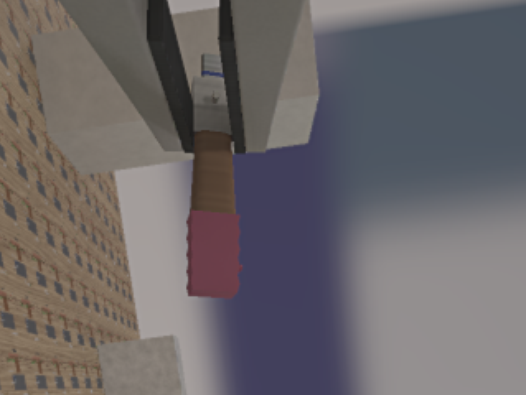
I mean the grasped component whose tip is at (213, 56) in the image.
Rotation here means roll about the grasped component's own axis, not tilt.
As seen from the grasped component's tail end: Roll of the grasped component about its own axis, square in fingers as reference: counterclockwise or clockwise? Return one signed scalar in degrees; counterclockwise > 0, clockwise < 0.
-16

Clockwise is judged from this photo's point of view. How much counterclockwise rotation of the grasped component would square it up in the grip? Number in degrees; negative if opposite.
16
